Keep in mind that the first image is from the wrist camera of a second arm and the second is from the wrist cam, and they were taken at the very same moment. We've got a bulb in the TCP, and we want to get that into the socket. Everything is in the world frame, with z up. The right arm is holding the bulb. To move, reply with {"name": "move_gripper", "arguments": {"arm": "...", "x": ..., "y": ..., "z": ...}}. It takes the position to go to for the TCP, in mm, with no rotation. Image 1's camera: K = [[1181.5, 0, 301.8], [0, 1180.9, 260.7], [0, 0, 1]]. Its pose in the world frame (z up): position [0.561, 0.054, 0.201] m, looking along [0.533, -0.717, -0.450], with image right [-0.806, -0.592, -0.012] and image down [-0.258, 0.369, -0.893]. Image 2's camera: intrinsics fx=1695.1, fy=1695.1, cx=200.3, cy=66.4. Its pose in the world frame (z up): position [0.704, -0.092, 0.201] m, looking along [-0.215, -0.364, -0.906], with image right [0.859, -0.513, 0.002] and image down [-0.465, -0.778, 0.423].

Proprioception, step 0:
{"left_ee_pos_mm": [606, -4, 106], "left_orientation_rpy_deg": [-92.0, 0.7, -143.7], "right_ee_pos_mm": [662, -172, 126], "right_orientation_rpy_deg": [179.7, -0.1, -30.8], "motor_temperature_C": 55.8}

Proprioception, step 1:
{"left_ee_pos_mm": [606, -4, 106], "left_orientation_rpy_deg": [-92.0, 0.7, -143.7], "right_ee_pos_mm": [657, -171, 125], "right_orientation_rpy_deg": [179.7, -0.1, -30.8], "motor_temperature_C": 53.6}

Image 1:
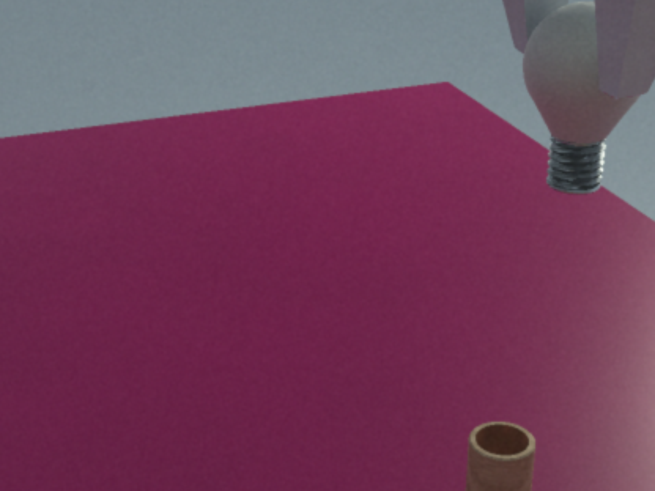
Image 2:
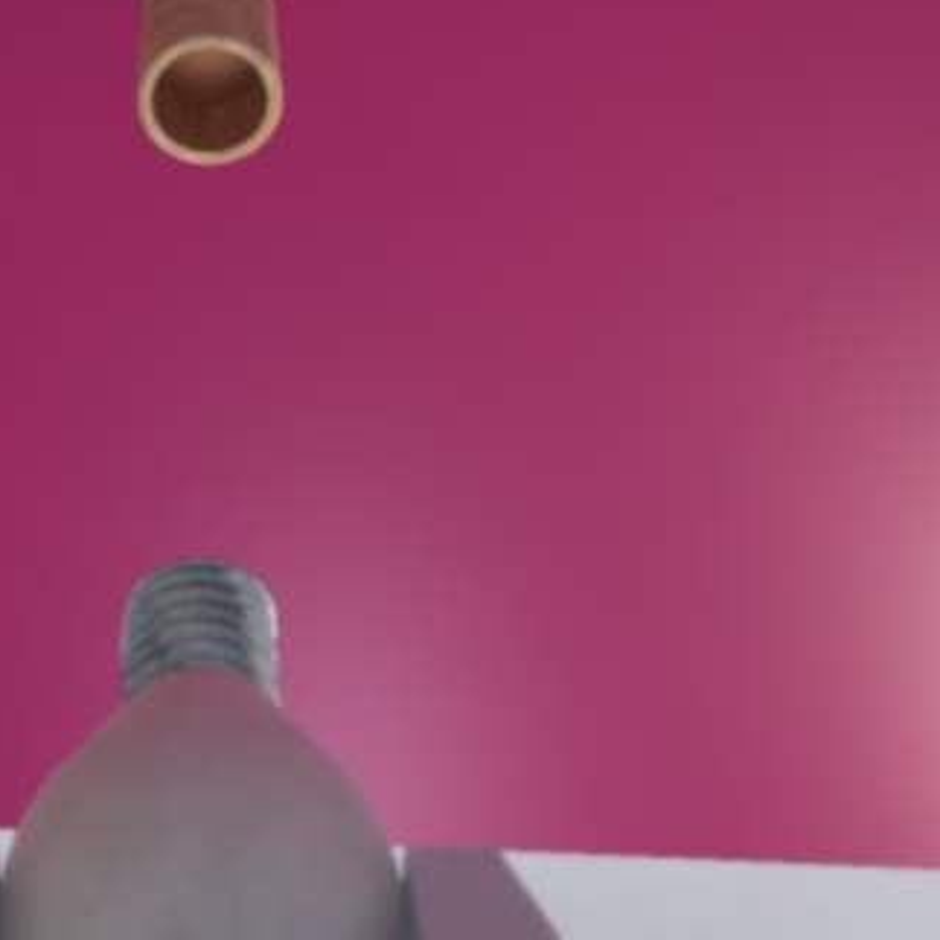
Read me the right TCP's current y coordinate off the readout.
-171 mm

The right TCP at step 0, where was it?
[662, -172, 126]

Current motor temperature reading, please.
53.6 C
